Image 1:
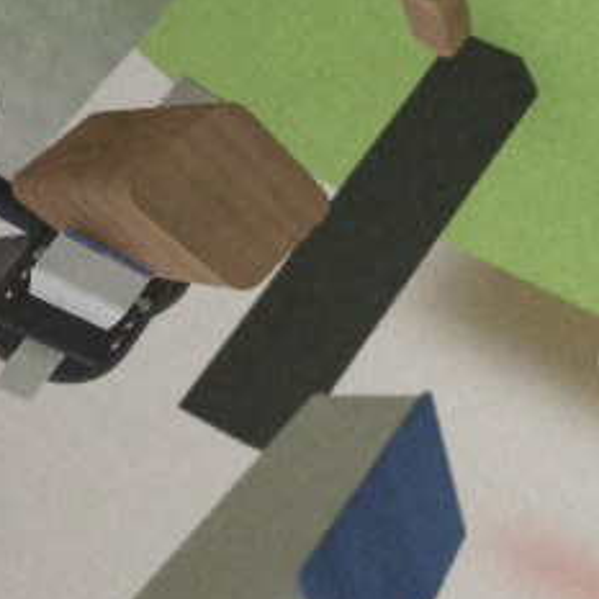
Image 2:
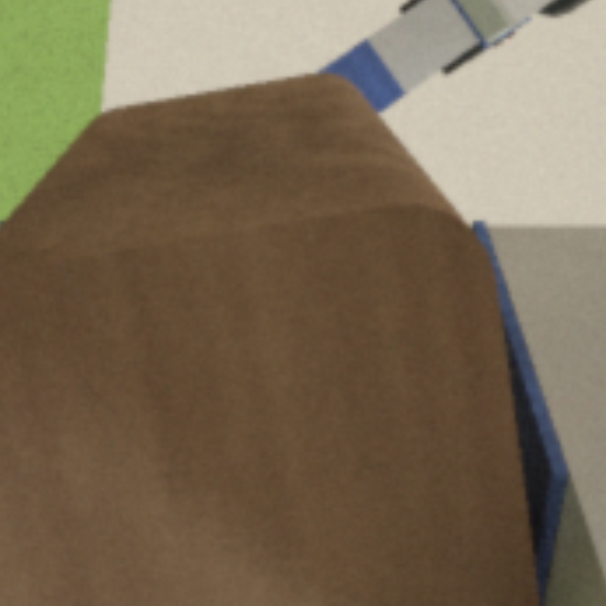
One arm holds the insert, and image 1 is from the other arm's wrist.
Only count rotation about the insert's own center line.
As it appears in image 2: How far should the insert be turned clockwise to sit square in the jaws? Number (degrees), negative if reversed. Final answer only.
10

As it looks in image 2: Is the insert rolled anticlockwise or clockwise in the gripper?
Anticlockwise

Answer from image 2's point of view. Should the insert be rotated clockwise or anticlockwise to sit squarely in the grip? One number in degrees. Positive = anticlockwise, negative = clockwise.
-10

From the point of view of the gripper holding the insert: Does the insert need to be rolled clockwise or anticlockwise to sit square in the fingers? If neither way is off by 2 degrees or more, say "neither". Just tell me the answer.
Clockwise
